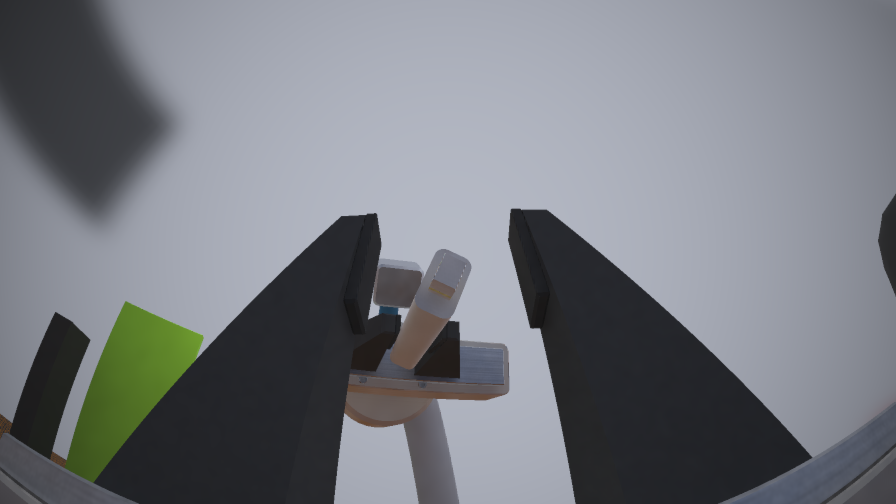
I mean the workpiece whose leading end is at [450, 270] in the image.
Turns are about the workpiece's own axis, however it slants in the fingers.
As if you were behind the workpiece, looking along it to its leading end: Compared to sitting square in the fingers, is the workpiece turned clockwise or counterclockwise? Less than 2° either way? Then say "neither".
Counterclockwise

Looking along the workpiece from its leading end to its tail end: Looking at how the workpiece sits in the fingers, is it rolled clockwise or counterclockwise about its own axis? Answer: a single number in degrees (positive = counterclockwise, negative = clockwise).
-21
